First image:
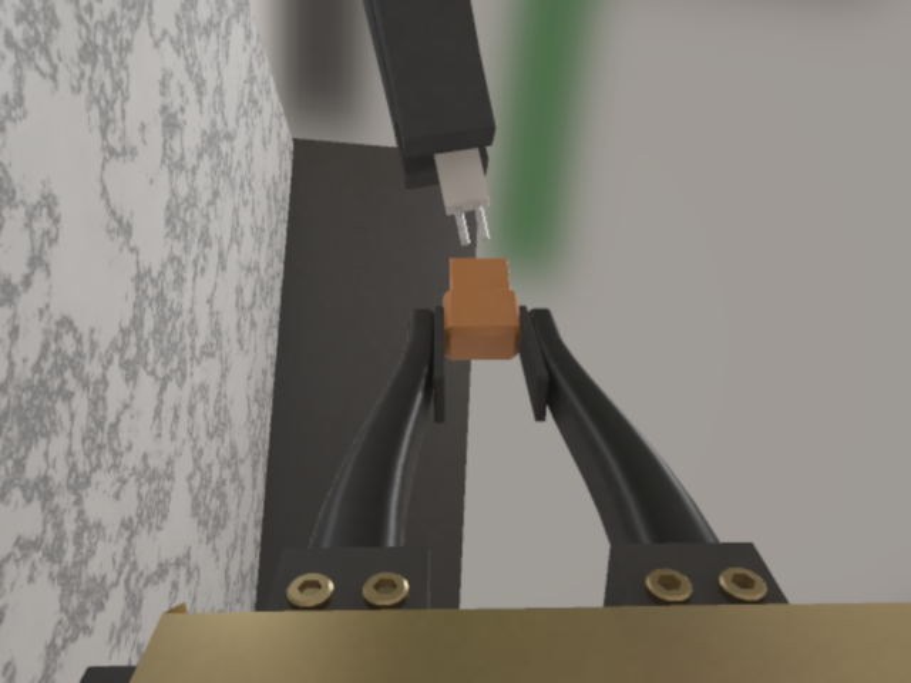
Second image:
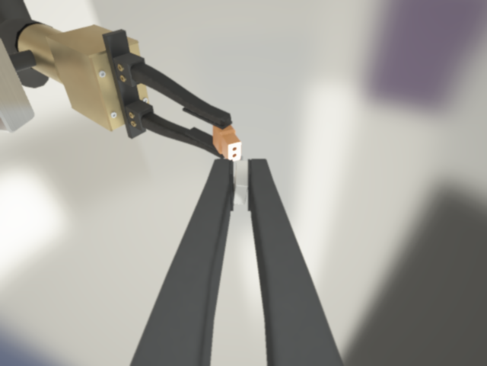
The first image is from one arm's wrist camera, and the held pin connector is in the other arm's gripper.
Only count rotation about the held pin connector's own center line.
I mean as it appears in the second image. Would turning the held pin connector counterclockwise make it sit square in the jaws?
yes
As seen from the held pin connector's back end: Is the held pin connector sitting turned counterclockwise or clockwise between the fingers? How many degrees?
clockwise, 8 deg
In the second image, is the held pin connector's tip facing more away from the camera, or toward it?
away
